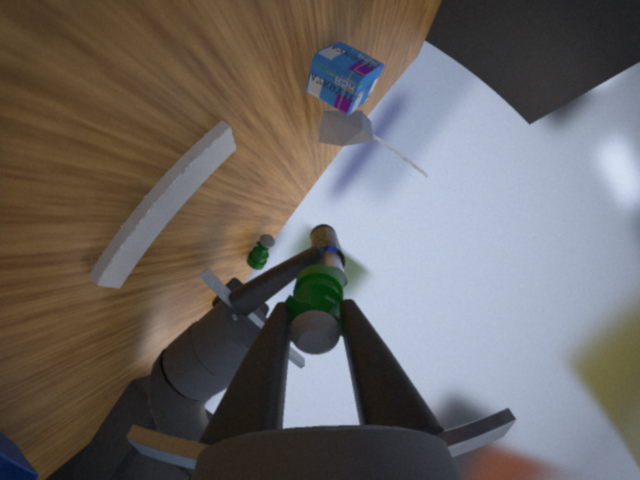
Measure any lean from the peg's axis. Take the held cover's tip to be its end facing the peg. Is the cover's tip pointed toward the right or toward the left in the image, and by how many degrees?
Toward the right, 4°
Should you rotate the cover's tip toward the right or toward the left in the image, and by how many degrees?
Toward the left, 4°
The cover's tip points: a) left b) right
b
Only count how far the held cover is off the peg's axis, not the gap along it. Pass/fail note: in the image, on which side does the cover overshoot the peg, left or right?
Left
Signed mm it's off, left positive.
7.7 mm
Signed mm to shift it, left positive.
-7.7 mm
